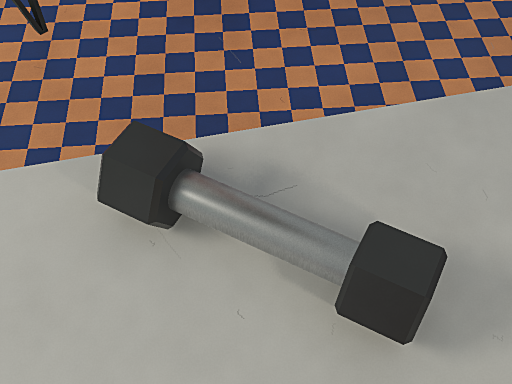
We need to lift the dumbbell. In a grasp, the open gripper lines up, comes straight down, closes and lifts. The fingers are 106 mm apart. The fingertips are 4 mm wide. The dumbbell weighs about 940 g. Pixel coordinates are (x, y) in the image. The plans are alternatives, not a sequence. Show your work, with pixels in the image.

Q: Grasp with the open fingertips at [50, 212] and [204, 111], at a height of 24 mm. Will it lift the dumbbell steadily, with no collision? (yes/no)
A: Way in: clear.
The fingers overlap it by 23 mm from their tips.
They meet a corner or a slope.
That's too steep for friction to hold.
Answer: no

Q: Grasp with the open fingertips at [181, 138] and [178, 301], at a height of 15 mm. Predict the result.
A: Way in: clear.
The fingers overlap it by 32 mm from their tips.
Width at the pads: 44 mm
Once gripped, the pads press on it about 25° from head-on.
Weight: about 940 g
Center of mass: [263, 225], 53 mm horizontally from the middle of where it's gripped
That's more twist than the pads can resist.
Answer: It swings in the fingers, since they grip too far from its center of mass.
